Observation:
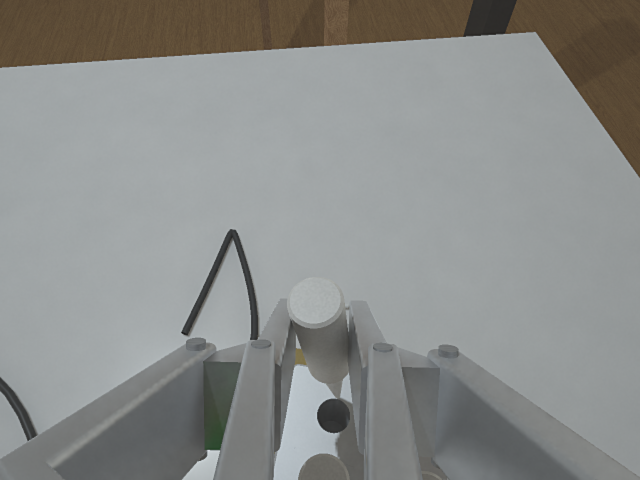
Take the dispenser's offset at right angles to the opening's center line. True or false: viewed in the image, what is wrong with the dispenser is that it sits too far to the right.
True
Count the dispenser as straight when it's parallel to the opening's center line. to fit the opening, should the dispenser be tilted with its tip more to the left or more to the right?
left
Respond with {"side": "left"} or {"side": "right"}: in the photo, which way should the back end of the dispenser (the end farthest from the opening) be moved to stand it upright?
{"side": "right"}
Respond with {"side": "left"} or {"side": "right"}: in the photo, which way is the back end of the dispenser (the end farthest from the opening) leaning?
{"side": "left"}
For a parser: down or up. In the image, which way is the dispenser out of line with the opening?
up
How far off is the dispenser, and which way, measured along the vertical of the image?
7.6 mm toward the top
